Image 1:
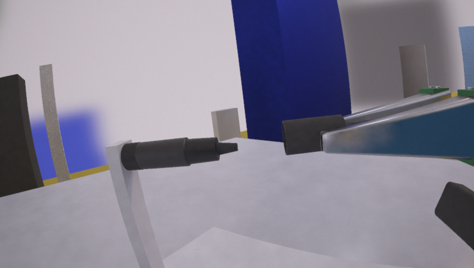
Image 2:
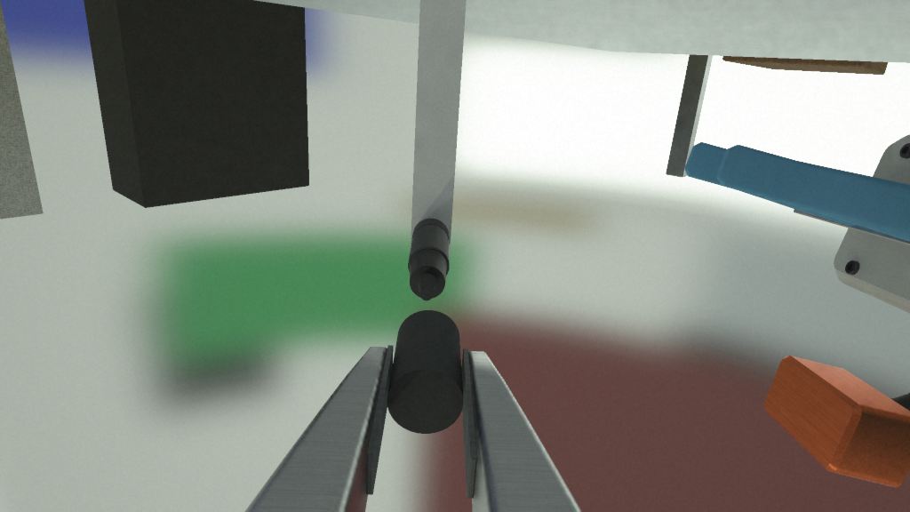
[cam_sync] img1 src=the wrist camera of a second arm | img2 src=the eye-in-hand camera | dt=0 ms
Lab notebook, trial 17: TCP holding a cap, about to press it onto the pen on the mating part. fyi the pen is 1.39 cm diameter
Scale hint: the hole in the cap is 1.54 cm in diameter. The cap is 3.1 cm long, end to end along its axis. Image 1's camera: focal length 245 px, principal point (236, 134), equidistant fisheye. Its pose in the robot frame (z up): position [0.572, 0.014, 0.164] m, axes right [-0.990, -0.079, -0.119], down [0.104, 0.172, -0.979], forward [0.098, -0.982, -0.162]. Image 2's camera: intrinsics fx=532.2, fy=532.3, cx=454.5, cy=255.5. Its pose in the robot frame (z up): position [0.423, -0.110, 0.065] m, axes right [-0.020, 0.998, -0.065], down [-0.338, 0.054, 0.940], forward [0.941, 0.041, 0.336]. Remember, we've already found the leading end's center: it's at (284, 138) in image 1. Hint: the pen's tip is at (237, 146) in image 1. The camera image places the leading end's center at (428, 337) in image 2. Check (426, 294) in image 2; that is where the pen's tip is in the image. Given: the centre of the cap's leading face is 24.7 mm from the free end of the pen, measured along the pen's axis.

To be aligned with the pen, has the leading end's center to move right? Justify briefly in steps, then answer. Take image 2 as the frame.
Leading end at (428, 337), pen at (426, 294)
Gap along the axis ≈ 24.7 mm
Pushed straight on, it lands at (430, 301)
Its miss has a component of 4.6 px right
Scale that way ≈ 3.01 px/mm
Offset = 4.6 / 3.01 = 1.5 mm
Final answer: No

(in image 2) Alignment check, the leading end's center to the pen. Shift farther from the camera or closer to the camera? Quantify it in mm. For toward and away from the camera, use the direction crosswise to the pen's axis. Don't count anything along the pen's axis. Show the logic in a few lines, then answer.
Image 2: leading end at (428, 337), pen at (426, 294)
Image 1: leading end at (284, 138), pen at (237, 146)
Let g be the gap along the axis, d the offset away from image 2's camera, and s the offset to the right in image 2
s ≈ 1.5 mm
In image 2 it looks 12.2 mm out along the axis: 0.41 g + 0.91 d - 0.01 s = 12.2
In image 1 it looks 24.4 mm out along the axis: 0.99 g - 0.02 d - 0.1 s = 24.4
Solving: g = 24.8 mm, d = 2.2 mm
Final answer: Closer, 2.2 mm

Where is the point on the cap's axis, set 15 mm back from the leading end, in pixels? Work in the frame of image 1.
(312, 134)

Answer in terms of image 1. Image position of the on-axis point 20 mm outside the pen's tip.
(275, 143)

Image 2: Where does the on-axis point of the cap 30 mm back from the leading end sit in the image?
(425, 399)

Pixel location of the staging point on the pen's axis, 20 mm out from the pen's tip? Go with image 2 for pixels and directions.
(424, 322)

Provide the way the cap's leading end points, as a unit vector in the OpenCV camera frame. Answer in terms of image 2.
[-0.02, -0.34, 0.94]

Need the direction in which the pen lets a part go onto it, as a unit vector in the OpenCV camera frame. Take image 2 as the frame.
[-0.02, -0.34, 0.94]

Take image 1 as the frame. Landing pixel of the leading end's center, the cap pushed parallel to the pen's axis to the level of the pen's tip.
(236, 143)
